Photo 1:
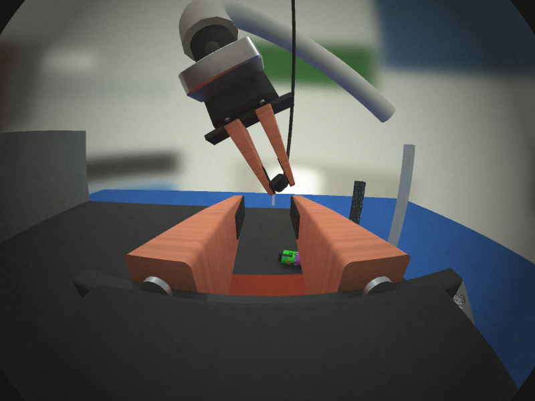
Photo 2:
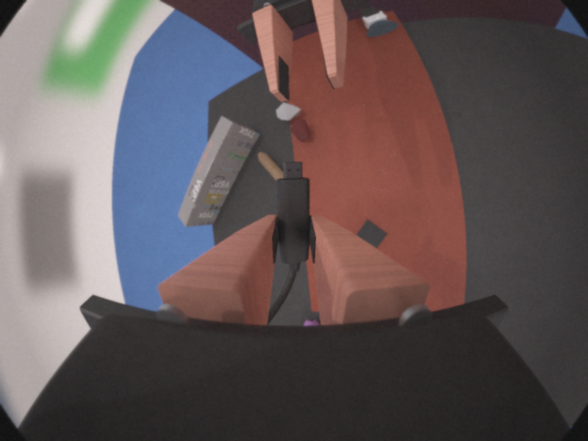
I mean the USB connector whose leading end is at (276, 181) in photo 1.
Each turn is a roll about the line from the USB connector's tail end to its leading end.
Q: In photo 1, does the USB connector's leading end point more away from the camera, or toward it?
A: toward
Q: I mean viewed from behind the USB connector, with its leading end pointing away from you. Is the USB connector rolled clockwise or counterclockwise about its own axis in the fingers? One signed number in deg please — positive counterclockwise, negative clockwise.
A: -18
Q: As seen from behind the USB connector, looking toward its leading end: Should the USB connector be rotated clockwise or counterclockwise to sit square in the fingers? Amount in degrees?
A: counterclockwise, 18°
